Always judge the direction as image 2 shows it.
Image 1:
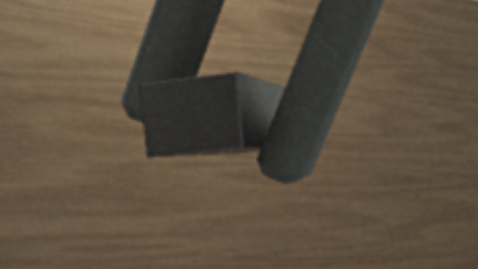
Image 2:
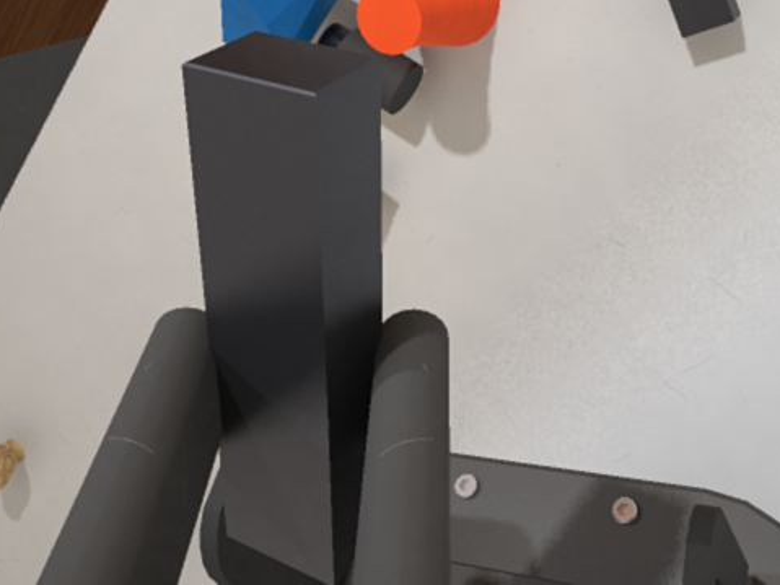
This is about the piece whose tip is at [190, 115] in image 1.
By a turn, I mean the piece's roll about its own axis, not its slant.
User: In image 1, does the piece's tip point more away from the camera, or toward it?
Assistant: toward

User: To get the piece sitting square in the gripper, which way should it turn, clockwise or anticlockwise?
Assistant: anticlockwise

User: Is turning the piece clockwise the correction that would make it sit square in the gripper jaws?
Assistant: no
